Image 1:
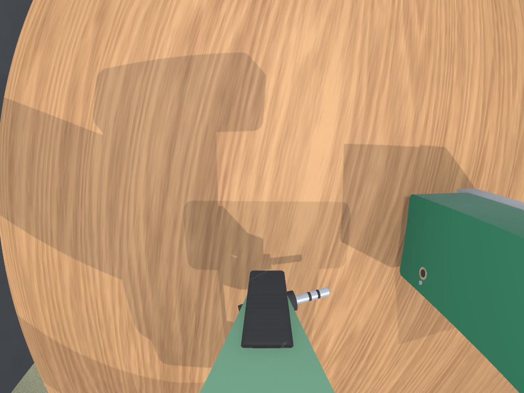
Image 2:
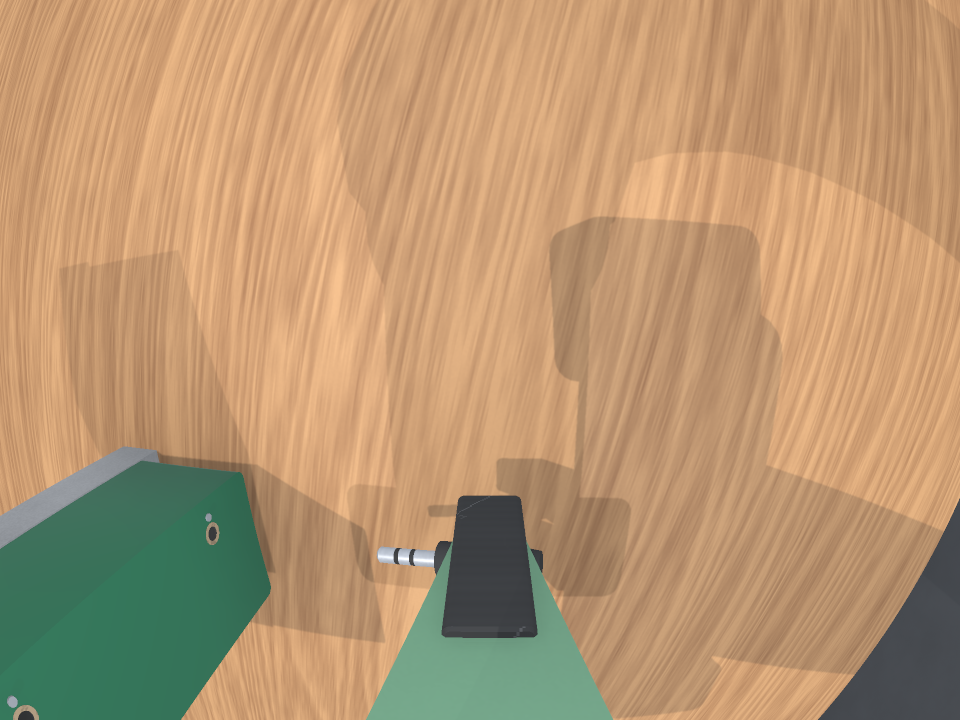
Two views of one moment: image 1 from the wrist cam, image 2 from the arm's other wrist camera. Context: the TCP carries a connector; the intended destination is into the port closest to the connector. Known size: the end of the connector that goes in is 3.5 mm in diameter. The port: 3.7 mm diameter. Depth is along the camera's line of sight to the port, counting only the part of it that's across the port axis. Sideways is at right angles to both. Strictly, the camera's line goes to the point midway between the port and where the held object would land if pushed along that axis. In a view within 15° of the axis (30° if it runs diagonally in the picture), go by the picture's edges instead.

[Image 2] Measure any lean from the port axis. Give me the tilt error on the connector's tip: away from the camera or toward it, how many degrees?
Away from the camera, 10°
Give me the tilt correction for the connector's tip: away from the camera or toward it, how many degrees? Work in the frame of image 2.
Toward the camera, 10°
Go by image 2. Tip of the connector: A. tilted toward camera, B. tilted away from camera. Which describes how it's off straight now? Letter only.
B
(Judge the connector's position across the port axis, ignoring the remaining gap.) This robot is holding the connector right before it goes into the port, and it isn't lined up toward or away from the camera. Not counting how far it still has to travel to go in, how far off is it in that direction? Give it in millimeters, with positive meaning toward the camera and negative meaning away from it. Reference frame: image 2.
+1 mm
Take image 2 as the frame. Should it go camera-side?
No.
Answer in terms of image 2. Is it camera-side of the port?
Yes.
